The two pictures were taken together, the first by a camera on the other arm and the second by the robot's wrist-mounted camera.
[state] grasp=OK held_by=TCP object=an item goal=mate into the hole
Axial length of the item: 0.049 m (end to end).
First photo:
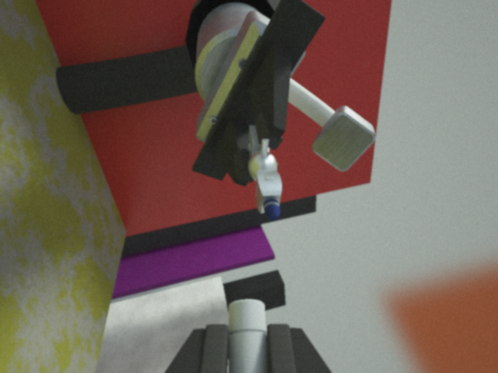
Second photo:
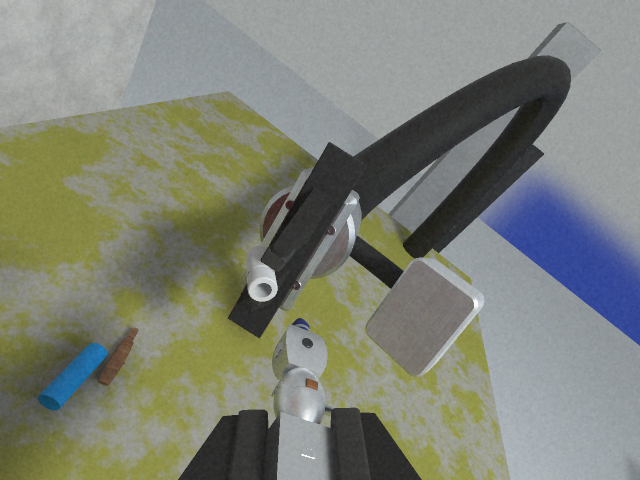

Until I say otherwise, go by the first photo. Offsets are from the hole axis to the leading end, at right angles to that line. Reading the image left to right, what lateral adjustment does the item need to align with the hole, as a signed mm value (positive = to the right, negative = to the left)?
-10.4 mm

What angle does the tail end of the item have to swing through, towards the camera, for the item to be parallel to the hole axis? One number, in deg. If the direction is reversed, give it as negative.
8.6

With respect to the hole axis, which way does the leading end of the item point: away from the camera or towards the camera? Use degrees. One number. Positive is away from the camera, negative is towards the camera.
-8.6

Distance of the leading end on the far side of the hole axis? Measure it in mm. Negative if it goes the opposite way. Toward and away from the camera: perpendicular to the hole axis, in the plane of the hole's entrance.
-3.8

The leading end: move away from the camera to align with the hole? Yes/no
yes
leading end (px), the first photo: (273, 218)
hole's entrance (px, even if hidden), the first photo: (246, 304)
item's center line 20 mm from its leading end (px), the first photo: (265, 179)
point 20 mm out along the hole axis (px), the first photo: (244, 243)
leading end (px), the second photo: (299, 321)
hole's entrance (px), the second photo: (262, 290)
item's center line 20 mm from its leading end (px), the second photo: (299, 374)
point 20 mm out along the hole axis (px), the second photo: (268, 327)
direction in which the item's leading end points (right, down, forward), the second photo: [-0.05, -0.47, 0.88]
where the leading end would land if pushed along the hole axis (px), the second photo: (287, 272)
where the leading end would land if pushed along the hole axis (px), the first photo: (282, 298)

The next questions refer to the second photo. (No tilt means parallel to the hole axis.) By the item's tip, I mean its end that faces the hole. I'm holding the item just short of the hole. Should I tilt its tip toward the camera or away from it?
Toward the camera.

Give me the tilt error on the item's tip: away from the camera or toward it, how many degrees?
Away from the camera, 2.4°
